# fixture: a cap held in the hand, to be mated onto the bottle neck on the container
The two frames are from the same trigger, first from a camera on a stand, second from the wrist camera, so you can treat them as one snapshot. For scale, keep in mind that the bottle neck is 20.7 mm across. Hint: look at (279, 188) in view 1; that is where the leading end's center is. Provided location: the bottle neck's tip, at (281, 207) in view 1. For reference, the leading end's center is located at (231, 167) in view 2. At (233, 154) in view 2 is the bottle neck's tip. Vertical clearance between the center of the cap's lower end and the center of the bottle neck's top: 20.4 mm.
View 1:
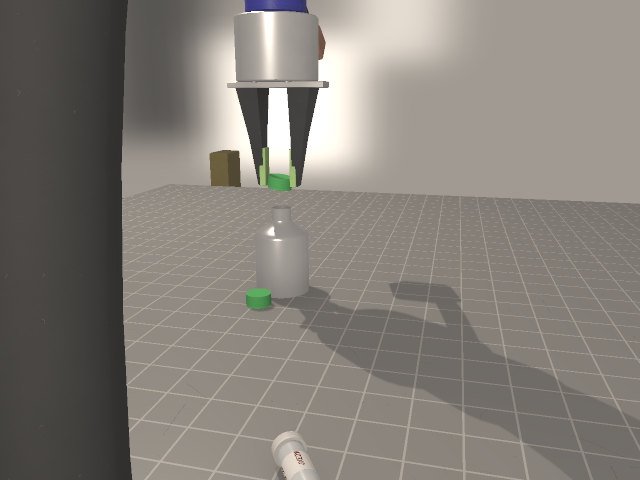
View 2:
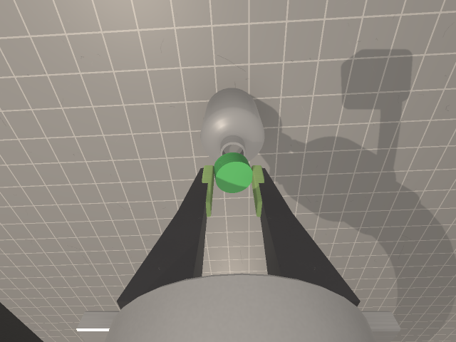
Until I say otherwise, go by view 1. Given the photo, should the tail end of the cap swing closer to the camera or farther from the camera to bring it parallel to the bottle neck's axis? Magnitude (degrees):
Farther, 3.3°
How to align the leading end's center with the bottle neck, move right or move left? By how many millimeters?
Right, 1.5 mm
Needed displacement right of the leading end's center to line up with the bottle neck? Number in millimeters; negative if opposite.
1.5
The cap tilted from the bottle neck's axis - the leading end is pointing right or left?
Left
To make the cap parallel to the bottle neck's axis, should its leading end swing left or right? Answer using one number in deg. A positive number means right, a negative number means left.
8.2
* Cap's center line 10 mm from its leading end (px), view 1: (280, 178)
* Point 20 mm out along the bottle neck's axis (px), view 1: (280, 188)
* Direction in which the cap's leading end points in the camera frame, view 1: [-0.15, 0.94, 0.30]
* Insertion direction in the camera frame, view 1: [0.00, 0.97, 0.26]
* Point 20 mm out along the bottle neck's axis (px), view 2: (233, 167)
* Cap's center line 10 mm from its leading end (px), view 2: (233, 175)
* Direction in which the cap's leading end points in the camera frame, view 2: [-0.15, -0.54, 0.83]
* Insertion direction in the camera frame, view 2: [0.00, -0.54, 0.84]
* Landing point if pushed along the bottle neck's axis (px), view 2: (231, 154)
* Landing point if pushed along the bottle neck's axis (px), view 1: (279, 207)
